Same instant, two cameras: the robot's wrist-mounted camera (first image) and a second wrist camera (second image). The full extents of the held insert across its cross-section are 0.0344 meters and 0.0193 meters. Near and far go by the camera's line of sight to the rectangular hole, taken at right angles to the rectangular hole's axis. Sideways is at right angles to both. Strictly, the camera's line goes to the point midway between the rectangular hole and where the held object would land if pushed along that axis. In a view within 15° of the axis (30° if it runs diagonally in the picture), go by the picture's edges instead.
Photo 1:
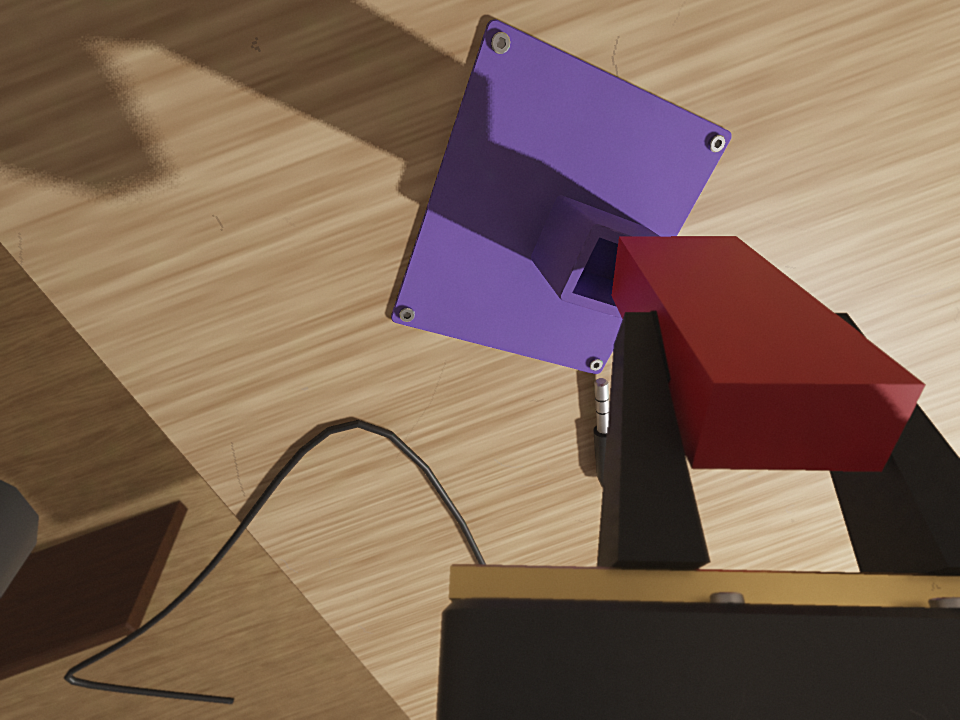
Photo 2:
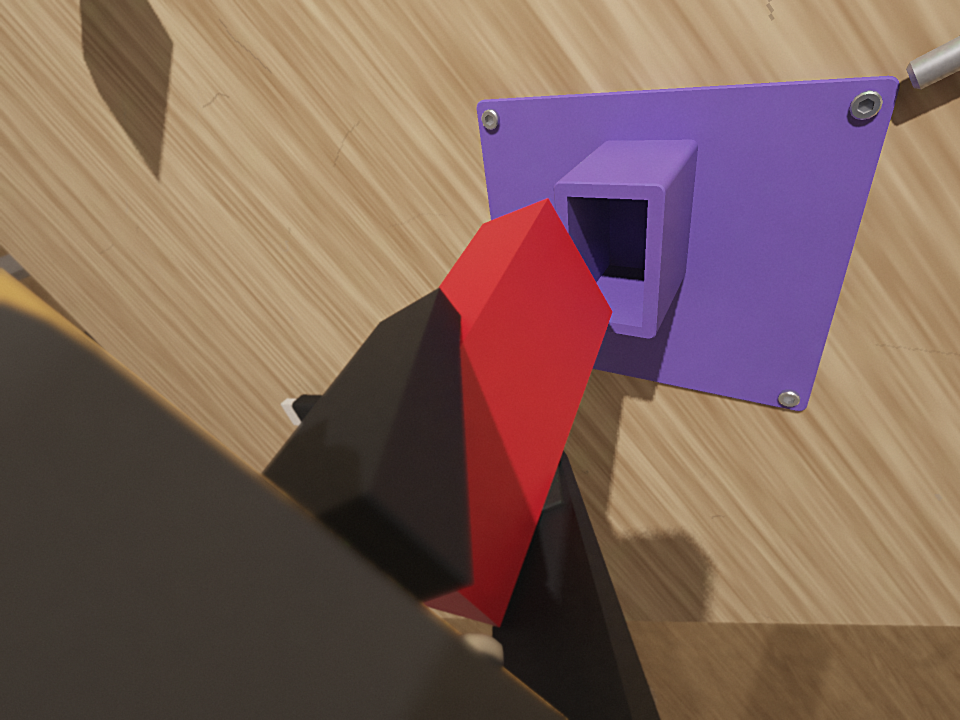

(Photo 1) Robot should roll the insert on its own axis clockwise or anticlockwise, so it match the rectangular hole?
clockwise

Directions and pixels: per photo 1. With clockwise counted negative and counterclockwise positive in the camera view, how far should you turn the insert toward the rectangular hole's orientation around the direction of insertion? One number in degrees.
-21.9°

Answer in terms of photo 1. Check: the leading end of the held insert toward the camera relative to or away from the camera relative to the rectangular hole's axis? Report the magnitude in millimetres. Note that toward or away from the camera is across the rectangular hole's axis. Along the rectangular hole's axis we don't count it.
Away, 0.1 mm

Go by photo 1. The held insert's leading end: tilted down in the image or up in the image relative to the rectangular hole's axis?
Up

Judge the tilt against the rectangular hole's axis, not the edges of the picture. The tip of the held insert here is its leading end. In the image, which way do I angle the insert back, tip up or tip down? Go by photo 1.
Tip down

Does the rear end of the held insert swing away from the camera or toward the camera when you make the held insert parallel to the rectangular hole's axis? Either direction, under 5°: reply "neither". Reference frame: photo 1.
Away
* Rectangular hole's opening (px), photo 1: x=630, y=280
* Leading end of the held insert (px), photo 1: x=671, y=266
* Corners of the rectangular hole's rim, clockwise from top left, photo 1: x=599, y=237, x=687, y=268, x=657, y=319, x=572, y=292
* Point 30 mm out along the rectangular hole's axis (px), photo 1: x=674, y=321
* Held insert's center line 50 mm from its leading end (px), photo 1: x=737, y=348
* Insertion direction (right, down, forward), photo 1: [-0.17, -0.50, 0.85]
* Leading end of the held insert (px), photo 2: x=548, y=268
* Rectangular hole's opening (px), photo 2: x=605, y=264
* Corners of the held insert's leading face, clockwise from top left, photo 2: x=482, y=223, x=548, y=197, x=612, y=311, x=548, y=324
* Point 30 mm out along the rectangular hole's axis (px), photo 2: x=561, y=323
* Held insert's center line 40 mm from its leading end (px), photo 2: x=487, y=387
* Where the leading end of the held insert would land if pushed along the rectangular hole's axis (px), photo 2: x=566, y=248
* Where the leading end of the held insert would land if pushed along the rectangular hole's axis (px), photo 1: x=654, y=254
